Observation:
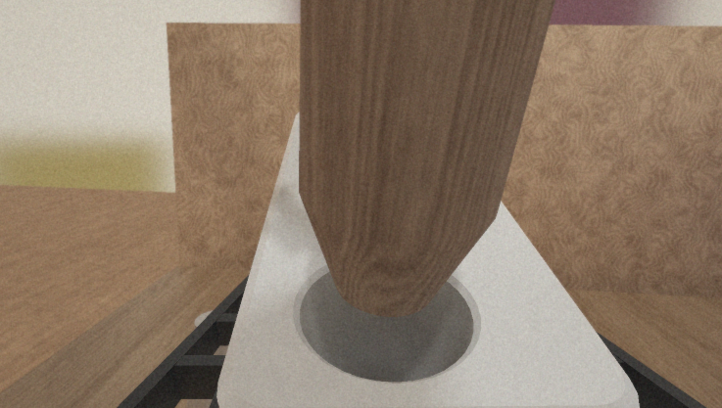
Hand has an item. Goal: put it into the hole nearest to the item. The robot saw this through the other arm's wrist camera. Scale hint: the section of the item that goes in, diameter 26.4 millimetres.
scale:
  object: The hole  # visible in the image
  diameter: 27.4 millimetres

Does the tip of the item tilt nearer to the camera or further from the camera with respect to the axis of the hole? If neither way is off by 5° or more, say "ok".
ok

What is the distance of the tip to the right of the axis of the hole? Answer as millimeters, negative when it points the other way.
-0.4

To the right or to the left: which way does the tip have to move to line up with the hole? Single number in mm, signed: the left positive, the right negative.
-0.4

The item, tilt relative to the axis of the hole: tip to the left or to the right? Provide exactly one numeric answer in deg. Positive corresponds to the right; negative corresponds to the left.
-3

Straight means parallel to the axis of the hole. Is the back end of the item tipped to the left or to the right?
right

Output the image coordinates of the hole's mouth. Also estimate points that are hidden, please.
(385,305)

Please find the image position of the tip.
(384,282)

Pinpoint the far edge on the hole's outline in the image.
(388,256)

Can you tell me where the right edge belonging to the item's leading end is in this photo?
(433,288)

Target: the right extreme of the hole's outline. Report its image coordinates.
(473,313)

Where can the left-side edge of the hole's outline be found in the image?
(301,298)

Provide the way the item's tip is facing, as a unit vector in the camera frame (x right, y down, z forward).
[-0.05, 0.87, 0.49]

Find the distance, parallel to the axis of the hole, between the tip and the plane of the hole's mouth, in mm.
4.9 mm

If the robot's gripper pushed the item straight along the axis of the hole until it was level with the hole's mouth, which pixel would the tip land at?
(382,306)

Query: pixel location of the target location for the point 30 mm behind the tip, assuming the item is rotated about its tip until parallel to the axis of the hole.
(395,82)
